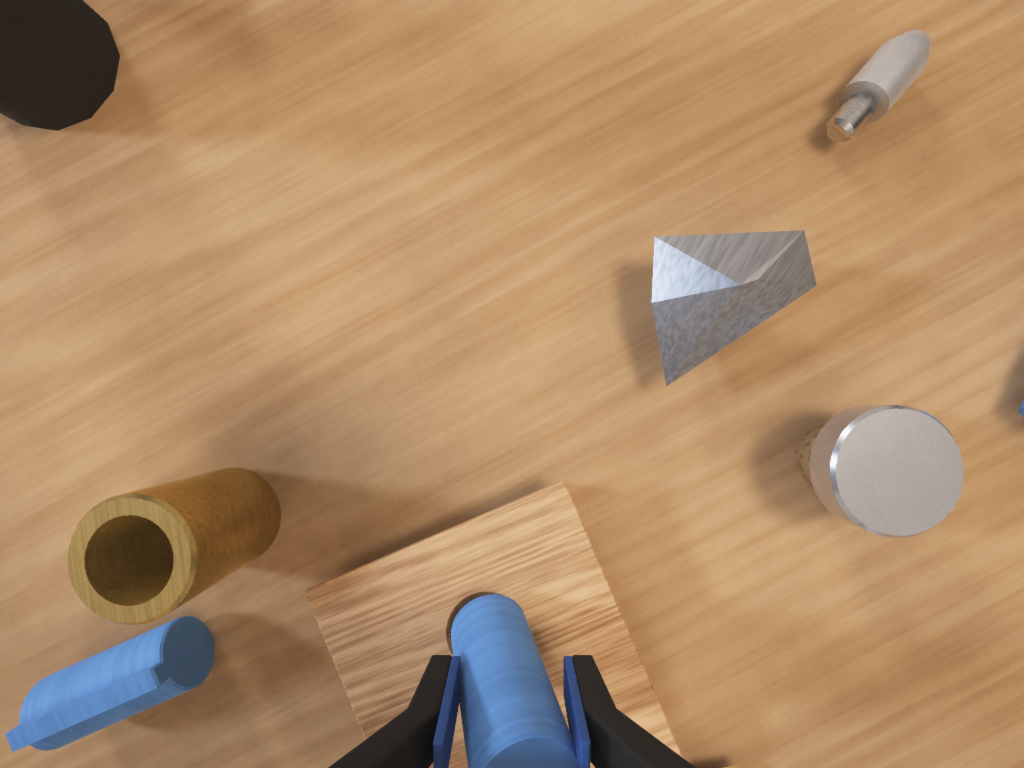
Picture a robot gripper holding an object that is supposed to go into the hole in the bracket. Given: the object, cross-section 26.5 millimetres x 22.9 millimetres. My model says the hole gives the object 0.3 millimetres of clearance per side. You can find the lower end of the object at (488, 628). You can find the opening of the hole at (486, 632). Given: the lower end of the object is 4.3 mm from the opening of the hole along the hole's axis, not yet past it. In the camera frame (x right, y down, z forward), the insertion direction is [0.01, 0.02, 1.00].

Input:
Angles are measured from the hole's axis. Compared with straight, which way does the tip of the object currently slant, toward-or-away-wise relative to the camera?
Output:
Toward the camera
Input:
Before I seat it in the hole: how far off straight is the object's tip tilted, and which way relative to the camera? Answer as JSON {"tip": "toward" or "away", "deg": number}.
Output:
{"tip": "toward", "deg": 8}
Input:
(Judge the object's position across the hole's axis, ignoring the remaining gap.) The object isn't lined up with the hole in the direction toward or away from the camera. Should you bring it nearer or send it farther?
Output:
Farther
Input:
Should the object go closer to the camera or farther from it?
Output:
Farther
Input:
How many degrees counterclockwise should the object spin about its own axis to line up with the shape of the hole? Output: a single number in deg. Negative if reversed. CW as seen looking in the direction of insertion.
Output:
23
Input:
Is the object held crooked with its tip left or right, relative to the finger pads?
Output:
left
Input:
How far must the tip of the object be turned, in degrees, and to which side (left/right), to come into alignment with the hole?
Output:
14 degrees, right
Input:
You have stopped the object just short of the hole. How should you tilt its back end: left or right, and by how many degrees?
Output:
Left, 14°
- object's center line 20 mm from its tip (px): (501, 678)
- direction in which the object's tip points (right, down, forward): [-0.21, -0.14, 0.97]
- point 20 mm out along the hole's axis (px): (482, 670)
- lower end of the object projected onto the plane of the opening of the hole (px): (489, 621)
